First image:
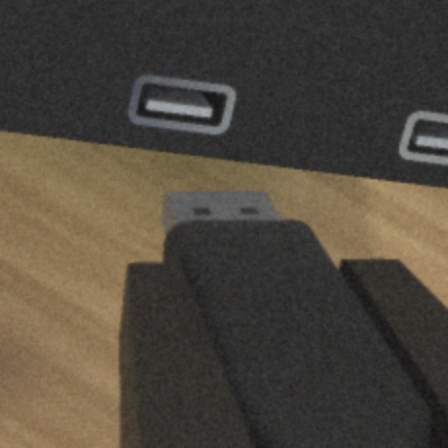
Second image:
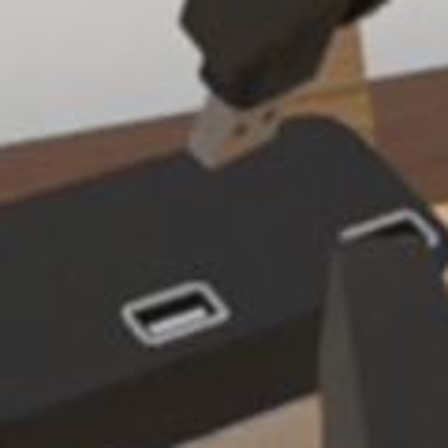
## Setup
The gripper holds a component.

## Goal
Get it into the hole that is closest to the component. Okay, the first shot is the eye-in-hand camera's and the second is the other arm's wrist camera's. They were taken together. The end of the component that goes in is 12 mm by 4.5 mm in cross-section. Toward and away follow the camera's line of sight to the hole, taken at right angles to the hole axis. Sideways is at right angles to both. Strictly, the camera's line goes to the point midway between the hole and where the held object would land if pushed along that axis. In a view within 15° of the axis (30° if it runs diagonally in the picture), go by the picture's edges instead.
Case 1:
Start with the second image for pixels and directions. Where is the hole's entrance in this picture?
[175, 313]

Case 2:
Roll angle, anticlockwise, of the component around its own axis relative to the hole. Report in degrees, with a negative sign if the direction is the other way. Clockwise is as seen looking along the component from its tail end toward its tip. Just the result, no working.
8

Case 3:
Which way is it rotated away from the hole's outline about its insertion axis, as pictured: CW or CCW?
CCW

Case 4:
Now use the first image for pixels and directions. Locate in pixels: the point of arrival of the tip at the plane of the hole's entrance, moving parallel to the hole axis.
[158, 113]

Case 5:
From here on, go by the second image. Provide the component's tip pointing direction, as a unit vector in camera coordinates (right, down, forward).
[-0.19, 0.72, 0.67]

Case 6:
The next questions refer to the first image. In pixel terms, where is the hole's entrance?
[181, 104]

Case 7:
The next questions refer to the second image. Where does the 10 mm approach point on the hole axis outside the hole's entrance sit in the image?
[192, 264]

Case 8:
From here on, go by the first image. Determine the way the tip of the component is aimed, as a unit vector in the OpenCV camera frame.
[0.00, -0.40, 0.92]

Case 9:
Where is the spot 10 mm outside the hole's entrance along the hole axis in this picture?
[196, 127]

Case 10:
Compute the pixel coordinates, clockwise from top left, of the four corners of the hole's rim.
[142, 82], [228, 93], [220, 127], [135, 116]

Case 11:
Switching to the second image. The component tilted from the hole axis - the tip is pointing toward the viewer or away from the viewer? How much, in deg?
away, 2 degrees

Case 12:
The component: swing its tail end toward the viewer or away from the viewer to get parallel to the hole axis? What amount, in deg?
away, 2 degrees

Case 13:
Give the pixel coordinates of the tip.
[229, 143]

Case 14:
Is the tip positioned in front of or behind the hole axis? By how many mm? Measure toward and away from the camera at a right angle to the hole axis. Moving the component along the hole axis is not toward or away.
in front, 3.4 mm

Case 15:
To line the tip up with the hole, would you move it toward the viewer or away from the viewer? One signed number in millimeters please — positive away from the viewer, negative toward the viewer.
3.4

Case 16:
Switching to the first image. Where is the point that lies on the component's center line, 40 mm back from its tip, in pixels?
[310, 405]

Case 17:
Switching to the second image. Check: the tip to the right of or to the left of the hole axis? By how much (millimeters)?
left, 0.7 mm

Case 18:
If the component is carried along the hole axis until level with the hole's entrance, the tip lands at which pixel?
[164, 327]

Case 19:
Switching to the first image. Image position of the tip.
[213, 207]

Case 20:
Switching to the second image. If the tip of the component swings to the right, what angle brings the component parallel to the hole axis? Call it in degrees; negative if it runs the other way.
2
